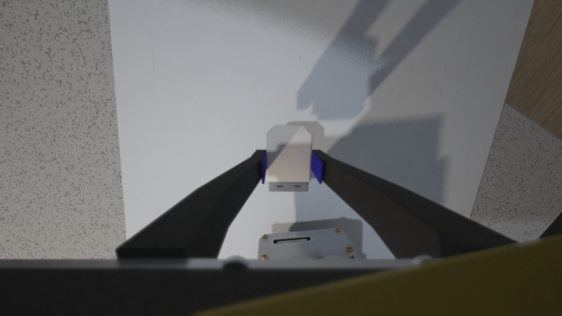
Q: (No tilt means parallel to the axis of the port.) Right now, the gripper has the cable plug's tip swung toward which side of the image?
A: Left
